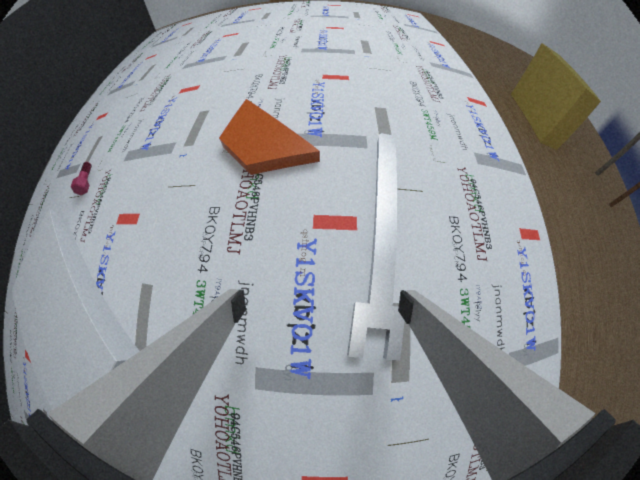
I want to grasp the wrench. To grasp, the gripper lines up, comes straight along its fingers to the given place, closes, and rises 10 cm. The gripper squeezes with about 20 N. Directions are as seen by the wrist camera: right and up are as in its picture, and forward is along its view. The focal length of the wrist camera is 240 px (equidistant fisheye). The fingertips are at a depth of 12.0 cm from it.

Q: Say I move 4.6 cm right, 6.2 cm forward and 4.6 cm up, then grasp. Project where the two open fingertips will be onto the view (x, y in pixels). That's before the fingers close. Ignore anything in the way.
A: (328, 220) and (427, 222)

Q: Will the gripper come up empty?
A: No
